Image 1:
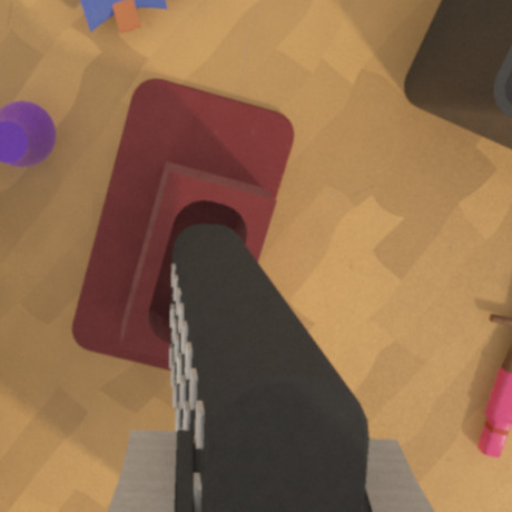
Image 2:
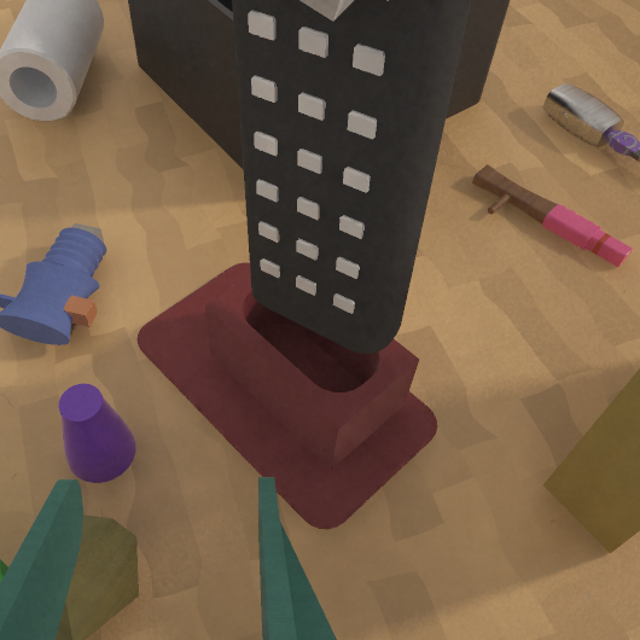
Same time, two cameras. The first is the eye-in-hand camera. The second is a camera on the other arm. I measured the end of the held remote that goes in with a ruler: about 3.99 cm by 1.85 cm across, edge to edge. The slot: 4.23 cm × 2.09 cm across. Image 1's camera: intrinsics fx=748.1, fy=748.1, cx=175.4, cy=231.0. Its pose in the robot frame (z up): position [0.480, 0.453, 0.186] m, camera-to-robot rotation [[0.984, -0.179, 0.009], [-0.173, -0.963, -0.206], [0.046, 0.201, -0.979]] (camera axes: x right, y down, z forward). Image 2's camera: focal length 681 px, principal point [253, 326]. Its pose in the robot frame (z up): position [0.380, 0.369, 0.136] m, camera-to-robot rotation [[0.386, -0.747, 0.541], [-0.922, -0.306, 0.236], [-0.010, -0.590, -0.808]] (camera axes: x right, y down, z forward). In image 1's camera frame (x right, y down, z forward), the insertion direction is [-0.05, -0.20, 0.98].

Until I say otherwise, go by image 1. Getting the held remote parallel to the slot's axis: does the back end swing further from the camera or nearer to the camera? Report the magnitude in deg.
2° further
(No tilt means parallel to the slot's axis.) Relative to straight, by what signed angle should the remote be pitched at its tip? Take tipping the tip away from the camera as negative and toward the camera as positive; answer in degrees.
+2°
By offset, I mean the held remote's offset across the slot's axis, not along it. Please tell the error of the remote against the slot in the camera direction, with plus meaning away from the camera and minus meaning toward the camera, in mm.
+3.2 mm
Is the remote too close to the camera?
No.
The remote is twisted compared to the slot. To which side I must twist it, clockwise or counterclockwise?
Clockwise
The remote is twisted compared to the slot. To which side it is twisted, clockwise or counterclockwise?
Counterclockwise
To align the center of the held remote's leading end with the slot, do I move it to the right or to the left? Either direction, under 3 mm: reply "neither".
neither
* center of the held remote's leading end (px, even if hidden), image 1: [206, 298]
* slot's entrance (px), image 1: [197, 275]
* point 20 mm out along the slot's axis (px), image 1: [203, 296]
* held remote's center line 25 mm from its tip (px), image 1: [215, 326]
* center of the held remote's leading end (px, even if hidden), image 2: [324, 304]
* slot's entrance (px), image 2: [309, 331]
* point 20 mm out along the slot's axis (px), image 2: [313, 284]
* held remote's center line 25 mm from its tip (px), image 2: [329, 235]
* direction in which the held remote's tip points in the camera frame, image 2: [0.04, 0.60, 0.80]
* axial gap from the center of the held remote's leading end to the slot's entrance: 12.5 mm
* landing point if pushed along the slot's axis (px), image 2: [321, 332]
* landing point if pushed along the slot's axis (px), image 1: [202, 285]
